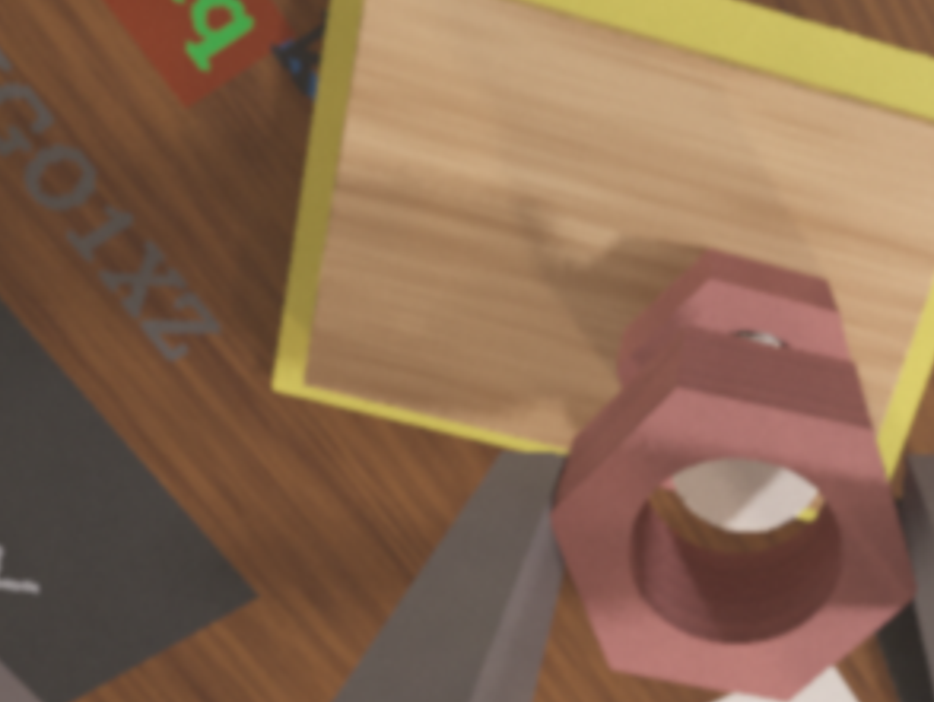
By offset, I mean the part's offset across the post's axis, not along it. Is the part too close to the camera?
Yes.
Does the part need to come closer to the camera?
No.
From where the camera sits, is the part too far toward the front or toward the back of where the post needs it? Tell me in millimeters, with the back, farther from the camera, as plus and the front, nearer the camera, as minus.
-5 mm
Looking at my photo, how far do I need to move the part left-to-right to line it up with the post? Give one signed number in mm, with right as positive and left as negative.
+1 mm
